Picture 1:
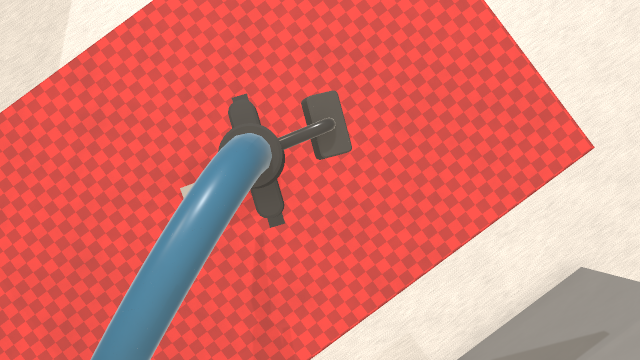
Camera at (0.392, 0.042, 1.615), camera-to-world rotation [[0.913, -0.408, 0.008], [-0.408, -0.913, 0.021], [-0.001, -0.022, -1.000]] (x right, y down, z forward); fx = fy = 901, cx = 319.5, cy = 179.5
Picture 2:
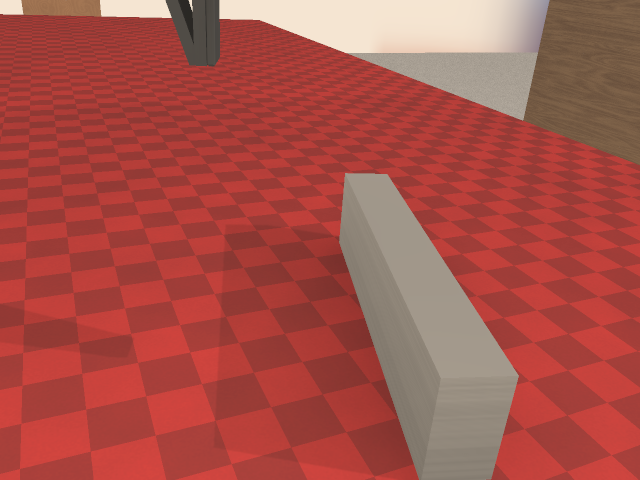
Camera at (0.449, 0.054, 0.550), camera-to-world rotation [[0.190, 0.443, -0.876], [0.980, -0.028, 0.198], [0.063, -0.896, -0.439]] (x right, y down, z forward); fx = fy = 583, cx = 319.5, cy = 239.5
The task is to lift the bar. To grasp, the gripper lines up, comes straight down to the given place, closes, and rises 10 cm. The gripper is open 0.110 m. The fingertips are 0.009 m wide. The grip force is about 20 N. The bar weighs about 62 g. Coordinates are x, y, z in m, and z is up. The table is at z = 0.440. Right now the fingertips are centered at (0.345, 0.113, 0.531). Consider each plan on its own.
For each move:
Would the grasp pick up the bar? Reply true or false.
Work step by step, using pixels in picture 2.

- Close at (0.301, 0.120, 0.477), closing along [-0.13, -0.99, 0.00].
Open fingertips: (239, 227) and (600, 238)
Their height above the table: 0.037 m
Way in: clear.
Between the pads: nothing. They close 0.006 m short of it.
Answer: false

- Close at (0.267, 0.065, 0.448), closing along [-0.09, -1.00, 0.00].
Open fingertips: (71, 265) and (385, 268)
Their height above the table: 0.008 m
Way in: a finger hits the bar at (396, 216).
Answer: false

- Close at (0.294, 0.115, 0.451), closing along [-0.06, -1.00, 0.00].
Open fingertips: (222, 298) and (549, 292)
Their height above the table: 0.011 m
Way in: clear.
The fingers overlap it by 0.020 m from their tips.
Width at the pads: 0.016 m
Once gripped, the pads press on it head-on.
Weight: about 62 g
Center of mass: (399, 286), 0.002 m horizontally from the middle of where it's gripped
The pads can hold that.
Answer: true

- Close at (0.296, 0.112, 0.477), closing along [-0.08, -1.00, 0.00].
Open fingertips: (210, 224) and (563, 227)
Their height above the table: 0.037 m
Way in: clear.
Between the pads: nothing. They close 0.006 m short of it.
Answer: false
